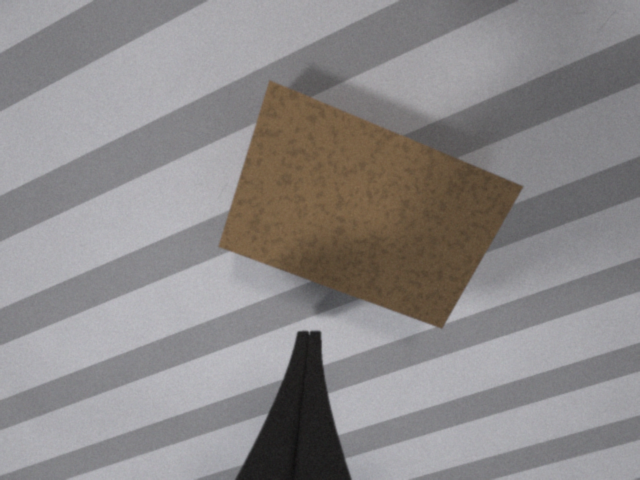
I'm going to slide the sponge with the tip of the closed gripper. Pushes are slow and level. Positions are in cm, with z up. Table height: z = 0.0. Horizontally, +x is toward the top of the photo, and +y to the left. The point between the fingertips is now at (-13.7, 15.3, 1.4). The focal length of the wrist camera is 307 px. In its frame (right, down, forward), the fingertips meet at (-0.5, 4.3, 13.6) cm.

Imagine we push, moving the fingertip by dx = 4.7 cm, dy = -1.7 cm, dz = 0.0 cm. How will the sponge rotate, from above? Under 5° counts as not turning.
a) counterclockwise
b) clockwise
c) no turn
c

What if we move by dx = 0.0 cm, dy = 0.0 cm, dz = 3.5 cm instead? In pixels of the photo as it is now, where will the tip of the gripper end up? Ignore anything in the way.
(303, 395)
